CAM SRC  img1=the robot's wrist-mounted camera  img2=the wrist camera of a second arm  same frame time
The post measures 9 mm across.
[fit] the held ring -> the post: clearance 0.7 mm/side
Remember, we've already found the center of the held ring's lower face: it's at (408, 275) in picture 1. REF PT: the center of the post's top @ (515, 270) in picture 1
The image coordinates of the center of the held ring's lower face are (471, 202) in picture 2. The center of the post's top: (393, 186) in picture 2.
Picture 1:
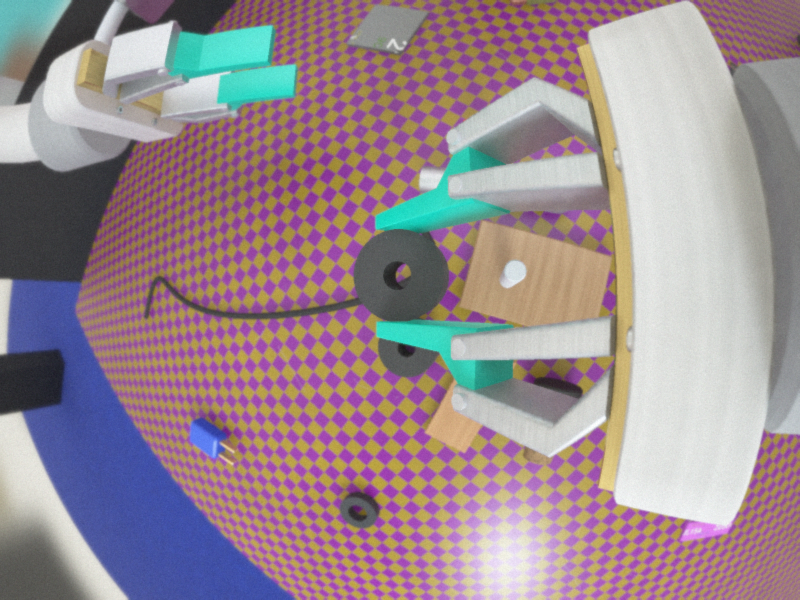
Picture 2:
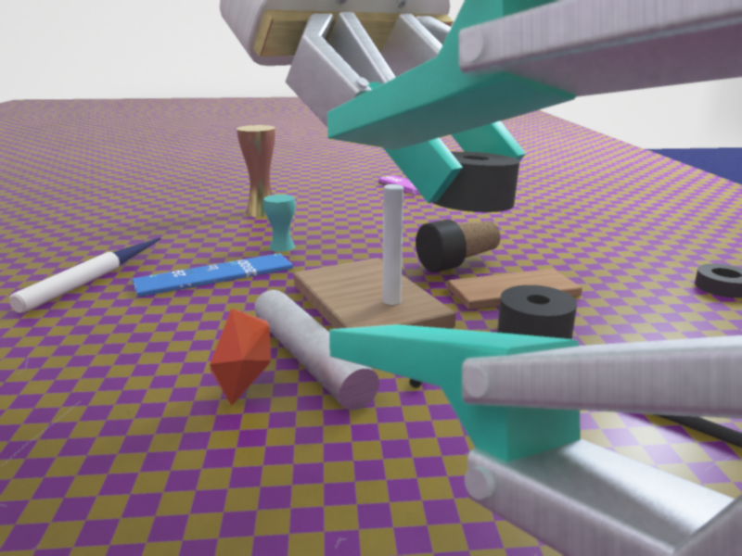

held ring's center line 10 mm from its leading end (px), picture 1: (402, 275)
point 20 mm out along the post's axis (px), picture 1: (520, 265)
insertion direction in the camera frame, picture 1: [0.25, 0.01, 0.97]
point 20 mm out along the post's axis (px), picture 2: (394, 141)
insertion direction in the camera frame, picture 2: [0.00, 0.92, 0.38]
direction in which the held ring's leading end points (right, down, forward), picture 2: [-0.05, 0.94, 0.34]
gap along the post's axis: 1.3 mm
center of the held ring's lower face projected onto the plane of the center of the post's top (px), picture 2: (470, 205)
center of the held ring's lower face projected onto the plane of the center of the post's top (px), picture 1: (408, 276)
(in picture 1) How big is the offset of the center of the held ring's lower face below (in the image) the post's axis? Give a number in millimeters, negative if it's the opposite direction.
1.7
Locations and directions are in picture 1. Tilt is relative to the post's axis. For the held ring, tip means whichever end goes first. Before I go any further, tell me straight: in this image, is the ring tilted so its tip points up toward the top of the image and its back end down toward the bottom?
Yes
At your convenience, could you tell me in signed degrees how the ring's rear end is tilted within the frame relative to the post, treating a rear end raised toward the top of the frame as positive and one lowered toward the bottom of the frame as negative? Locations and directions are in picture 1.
-4°
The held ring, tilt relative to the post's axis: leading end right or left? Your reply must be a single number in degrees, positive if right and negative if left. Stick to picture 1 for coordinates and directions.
0
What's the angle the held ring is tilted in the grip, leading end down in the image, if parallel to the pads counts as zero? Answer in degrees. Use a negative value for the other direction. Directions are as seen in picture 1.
-4
